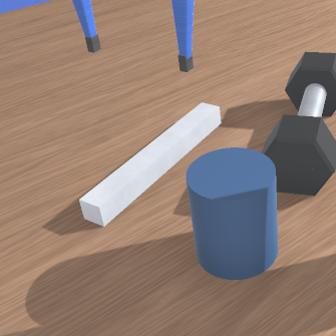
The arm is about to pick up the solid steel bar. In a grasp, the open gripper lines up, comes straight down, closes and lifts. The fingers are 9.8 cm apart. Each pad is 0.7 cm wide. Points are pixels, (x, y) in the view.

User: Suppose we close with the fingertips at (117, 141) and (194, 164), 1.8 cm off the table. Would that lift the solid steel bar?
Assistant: Yes
